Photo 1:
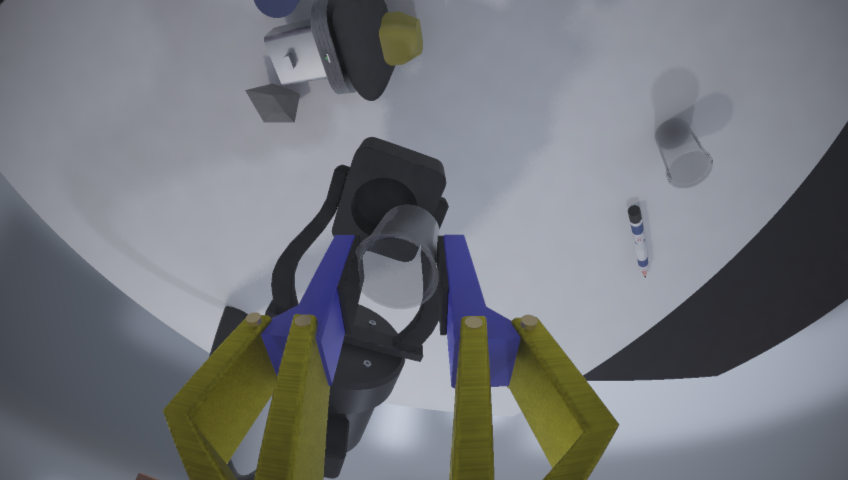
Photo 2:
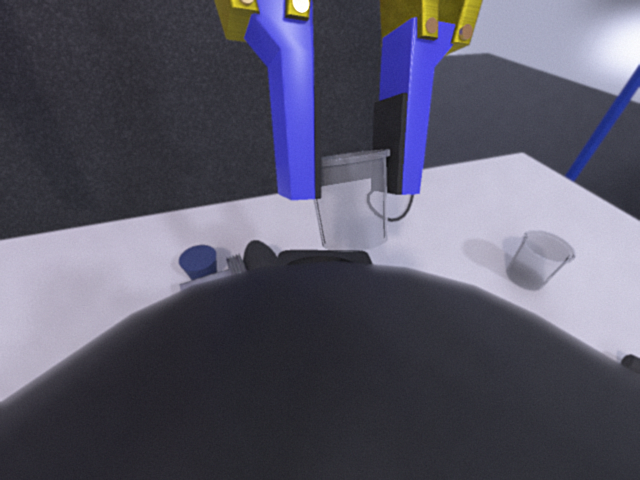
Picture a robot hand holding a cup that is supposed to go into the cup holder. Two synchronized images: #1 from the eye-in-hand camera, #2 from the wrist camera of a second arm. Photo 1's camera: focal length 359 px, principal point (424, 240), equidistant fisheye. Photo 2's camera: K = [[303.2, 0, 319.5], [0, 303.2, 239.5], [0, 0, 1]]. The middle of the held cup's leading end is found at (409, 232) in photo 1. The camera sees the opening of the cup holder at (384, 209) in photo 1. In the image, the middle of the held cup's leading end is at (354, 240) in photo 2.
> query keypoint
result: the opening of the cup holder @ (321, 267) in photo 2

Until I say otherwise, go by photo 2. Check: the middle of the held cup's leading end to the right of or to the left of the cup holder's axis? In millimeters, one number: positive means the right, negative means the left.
+13.8
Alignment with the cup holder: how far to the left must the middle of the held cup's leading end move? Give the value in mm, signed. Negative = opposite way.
+13.8
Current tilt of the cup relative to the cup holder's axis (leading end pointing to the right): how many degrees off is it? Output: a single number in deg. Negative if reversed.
+7.7
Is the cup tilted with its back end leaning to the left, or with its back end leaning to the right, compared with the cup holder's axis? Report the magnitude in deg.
7.7 degrees left
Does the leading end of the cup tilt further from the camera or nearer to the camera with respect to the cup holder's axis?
further
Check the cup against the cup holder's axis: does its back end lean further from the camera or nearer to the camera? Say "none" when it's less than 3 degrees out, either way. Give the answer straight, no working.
none
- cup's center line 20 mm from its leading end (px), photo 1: (401, 254)
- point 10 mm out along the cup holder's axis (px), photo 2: (321, 245)
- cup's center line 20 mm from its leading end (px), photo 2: (349, 192)
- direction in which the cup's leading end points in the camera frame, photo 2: [0.14, 0.95, 0.29]
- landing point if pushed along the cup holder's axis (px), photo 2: (353, 268)
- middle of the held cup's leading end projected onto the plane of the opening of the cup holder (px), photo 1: (410, 220)
